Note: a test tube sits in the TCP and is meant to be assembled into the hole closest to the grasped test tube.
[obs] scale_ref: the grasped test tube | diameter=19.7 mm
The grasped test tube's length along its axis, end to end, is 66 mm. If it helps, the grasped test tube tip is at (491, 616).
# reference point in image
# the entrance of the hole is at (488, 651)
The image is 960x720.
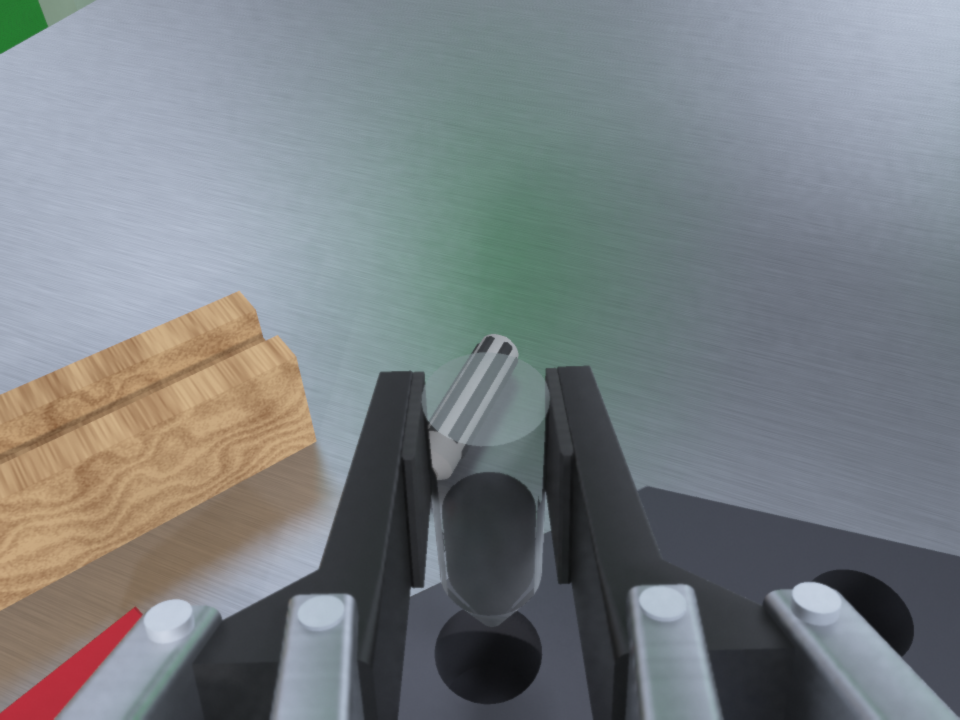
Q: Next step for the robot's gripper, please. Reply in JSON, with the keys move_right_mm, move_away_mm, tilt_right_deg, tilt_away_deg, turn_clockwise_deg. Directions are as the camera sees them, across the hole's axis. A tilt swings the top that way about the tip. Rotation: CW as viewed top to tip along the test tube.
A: {"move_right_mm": -1.0, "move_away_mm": -0.8, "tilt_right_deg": 0, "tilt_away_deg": 0, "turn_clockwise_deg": 0}
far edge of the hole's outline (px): (486, 603)
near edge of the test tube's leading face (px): (492, 626)
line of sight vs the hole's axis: 27°
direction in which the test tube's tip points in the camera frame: [0.02, 0.71, 0.70]
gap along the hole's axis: 13.7 mm
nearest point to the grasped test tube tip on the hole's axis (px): (487, 619)
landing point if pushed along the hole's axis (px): (492, 647)
